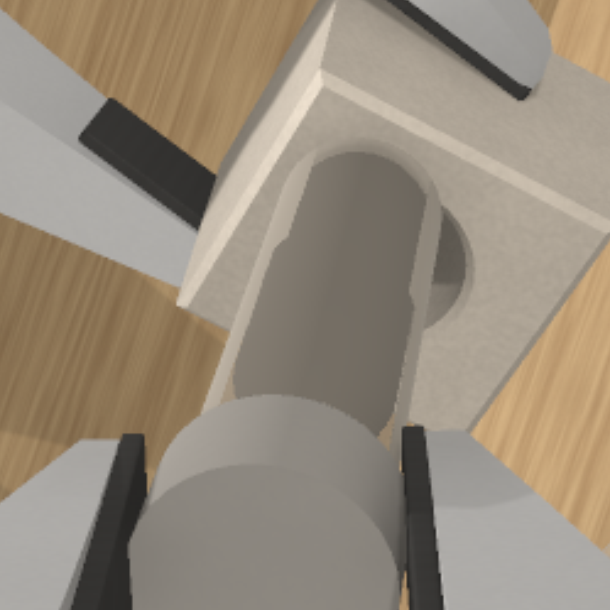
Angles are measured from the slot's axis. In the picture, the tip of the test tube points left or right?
right
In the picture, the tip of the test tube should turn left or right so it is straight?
left
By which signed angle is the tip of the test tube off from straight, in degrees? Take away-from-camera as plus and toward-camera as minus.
+8°
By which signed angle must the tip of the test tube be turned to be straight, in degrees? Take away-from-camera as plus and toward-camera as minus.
-8°
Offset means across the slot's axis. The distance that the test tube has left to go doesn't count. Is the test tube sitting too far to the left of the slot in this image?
Yes
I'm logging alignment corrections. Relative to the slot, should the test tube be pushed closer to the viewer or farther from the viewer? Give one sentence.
It should be pushed farther from the viewer.
